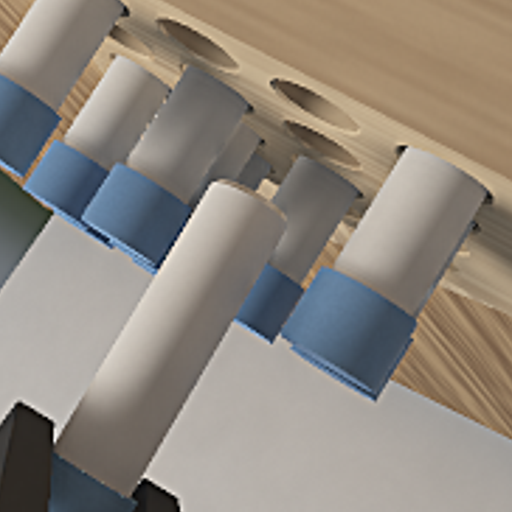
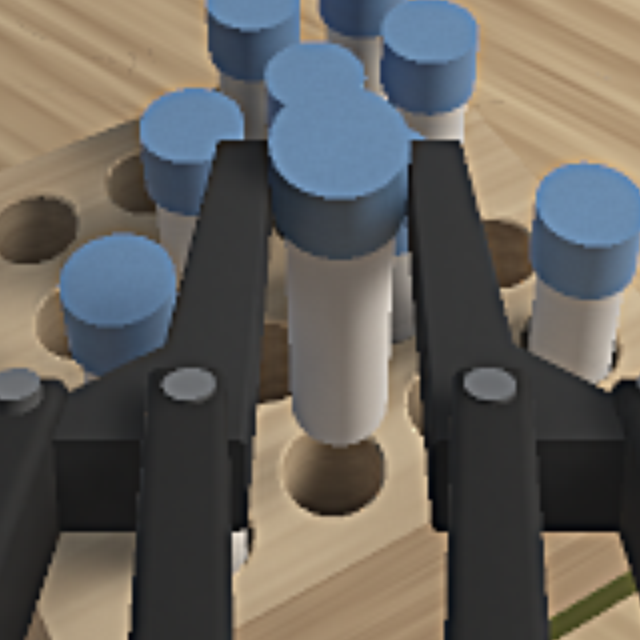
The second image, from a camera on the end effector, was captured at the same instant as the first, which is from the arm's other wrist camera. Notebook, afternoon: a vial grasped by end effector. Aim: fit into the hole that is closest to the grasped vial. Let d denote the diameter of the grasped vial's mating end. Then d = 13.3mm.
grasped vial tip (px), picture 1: [251, 200]
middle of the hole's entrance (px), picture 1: [315, 107]
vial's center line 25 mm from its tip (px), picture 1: [168, 340]
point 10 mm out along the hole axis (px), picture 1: [281, 161]
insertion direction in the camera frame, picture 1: [0.54, -0.84, 0.07]
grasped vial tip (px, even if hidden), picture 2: [339, 404]
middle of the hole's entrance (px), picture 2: [332, 467]
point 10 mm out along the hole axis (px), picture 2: [331, 427]
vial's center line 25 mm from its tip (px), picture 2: [339, 305]
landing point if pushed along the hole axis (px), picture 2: [339, 477]
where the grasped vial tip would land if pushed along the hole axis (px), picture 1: [313, 103]
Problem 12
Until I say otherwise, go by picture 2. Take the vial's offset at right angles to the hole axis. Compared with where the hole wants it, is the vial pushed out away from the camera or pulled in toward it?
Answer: Pulled in
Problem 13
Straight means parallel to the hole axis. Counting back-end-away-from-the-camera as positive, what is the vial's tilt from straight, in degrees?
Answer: -6 degrees
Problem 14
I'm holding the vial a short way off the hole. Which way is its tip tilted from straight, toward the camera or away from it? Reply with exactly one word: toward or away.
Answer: away
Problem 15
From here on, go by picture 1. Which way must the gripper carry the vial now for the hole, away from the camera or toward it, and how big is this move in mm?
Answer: Away from the camera, 1.8 mm.
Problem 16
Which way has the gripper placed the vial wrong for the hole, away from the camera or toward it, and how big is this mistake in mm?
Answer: Toward the camera, 1.8 mm.
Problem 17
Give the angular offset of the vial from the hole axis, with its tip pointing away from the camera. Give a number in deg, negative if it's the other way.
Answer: 6
